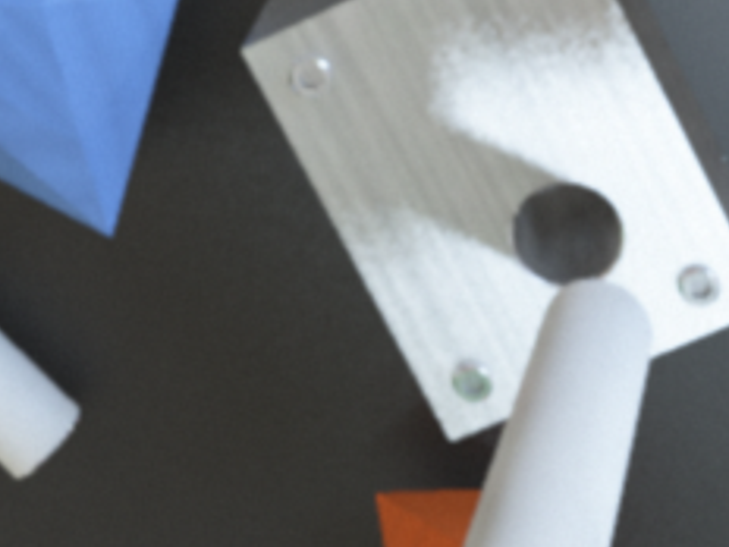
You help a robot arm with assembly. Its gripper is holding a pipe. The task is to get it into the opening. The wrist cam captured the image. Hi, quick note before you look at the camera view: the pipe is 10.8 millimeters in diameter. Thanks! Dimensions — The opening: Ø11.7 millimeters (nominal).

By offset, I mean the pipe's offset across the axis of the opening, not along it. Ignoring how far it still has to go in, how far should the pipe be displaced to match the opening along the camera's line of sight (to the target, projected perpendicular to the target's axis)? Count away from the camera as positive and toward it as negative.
-2.3 mm
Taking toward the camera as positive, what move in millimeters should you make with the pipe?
2.3 mm
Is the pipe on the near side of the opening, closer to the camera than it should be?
No
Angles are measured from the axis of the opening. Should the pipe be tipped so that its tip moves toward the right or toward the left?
Its tip should move toward the left.
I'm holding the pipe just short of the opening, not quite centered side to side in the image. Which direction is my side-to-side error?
Rightward.
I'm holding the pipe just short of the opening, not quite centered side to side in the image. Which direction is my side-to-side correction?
Leftward.
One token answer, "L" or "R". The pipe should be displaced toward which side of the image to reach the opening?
L
